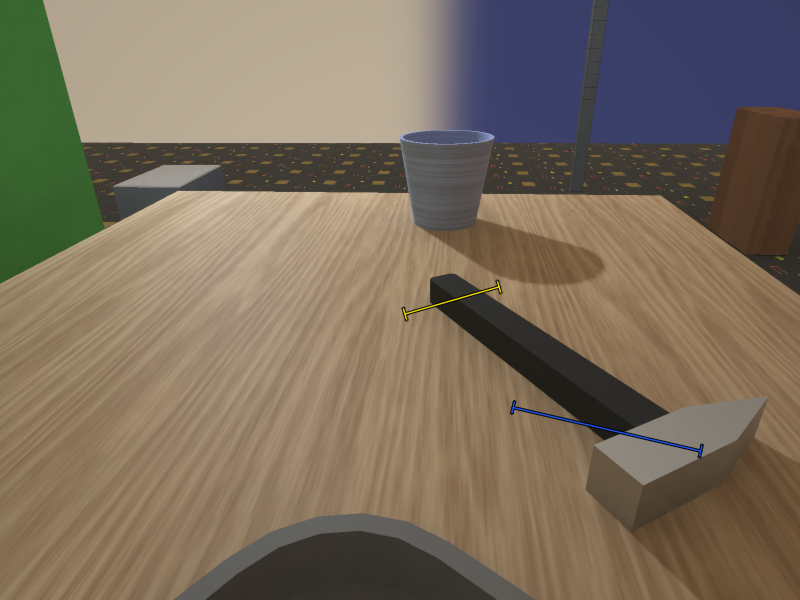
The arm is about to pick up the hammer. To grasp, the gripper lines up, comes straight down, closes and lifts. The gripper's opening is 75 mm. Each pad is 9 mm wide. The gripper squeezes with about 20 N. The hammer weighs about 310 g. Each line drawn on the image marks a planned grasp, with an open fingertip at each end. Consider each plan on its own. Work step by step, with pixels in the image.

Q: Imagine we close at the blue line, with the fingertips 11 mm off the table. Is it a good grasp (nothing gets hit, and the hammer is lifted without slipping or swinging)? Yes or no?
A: Open fingertips: (513, 407) and (700, 451)
Way in: a finger hits the hammer at (712, 437).
Answer: No

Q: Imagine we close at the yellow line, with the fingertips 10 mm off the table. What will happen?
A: Open fingertips: (404, 314) and (499, 286)
Way in: clear.
The fingers overlap it by 7 mm from their tips.
Width at the pads: 20 mm
Once gripped, the pads press on it head-on.
Weight: about 310 g
Center of mass: (653, 439), 153 mm horizontally from the middle of where it's gripped
That's more twist than the pads can resist.
Answer: It swings in the fingers, since they grip too far from its center of mass.
